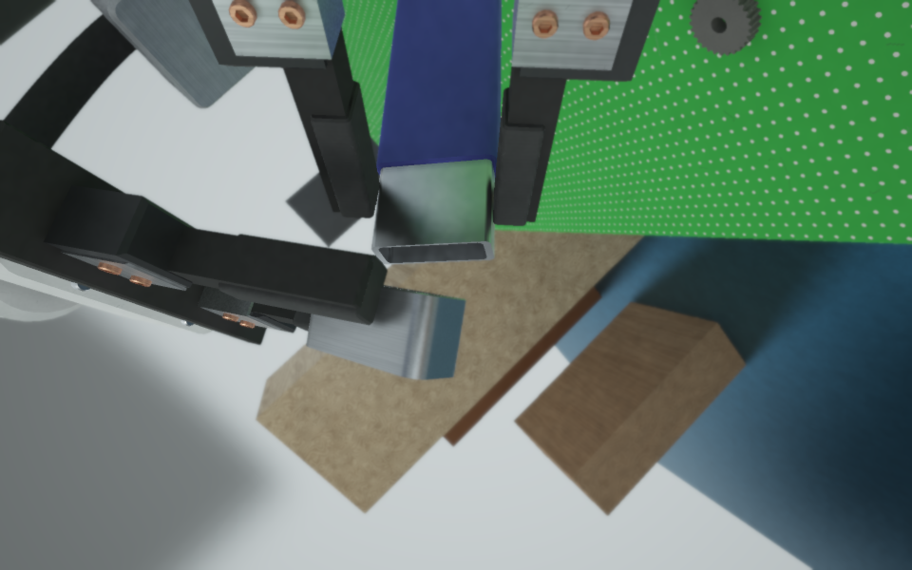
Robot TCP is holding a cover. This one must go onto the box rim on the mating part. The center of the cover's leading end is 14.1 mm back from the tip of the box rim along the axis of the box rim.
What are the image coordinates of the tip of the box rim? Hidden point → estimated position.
(433, 253)
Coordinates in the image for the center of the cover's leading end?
(388, 286)
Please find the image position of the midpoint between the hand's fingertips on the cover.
(397, 311)
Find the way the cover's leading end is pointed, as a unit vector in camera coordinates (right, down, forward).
[0.16, -0.99, 0.01]
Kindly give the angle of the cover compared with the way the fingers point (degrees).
90°
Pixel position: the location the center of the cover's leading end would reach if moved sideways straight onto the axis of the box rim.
(429, 305)
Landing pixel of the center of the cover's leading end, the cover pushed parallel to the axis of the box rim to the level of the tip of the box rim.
(394, 231)
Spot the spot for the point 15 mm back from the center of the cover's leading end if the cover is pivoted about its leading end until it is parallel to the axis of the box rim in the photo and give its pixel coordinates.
(382, 351)
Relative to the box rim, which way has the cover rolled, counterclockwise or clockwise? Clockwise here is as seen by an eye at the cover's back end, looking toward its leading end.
counterclockwise
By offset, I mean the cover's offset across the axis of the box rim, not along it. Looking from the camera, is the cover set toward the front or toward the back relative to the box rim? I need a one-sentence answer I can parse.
It is set toward the front.
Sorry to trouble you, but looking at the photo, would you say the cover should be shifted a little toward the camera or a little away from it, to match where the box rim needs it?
away
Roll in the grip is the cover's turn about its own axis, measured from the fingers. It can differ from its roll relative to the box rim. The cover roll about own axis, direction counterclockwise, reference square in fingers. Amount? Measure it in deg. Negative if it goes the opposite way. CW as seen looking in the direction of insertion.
21
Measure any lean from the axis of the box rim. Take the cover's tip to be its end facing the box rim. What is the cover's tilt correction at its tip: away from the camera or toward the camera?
The tip needs 23° away from the camera.
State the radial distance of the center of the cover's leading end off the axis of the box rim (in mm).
14.1 mm
